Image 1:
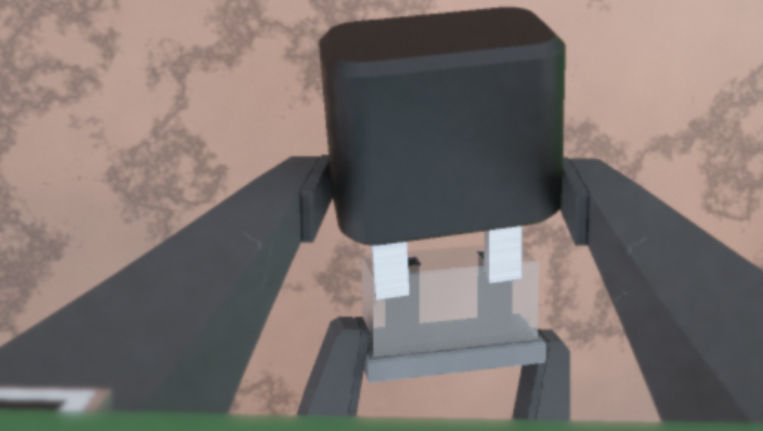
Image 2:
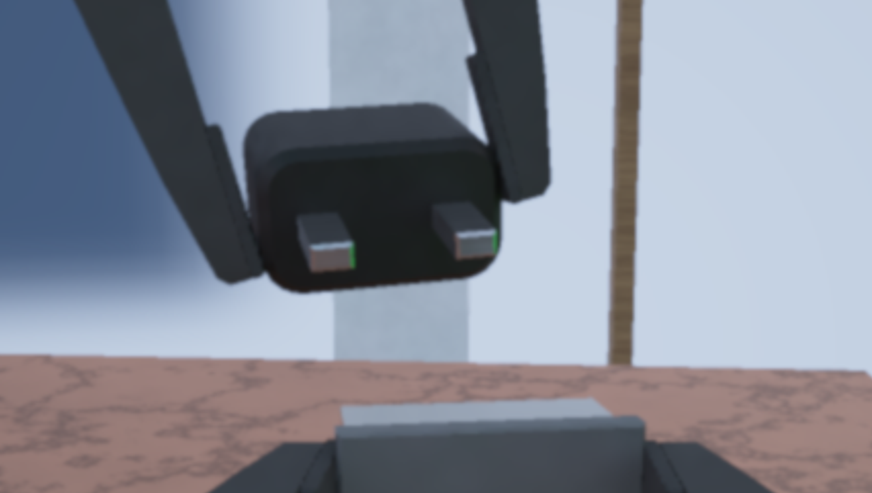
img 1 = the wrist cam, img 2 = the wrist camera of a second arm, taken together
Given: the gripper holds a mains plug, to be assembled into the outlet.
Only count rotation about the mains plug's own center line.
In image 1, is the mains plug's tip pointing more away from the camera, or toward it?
away
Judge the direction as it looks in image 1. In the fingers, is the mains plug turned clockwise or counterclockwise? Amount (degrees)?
counterclockwise, 12°
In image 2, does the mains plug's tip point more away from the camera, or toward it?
toward
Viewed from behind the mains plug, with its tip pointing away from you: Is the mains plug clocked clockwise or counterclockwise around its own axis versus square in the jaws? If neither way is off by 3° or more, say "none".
counterclockwise
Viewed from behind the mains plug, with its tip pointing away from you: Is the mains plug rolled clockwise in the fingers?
no
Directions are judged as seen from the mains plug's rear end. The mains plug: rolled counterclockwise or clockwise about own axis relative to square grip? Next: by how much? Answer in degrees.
counterclockwise, 12°
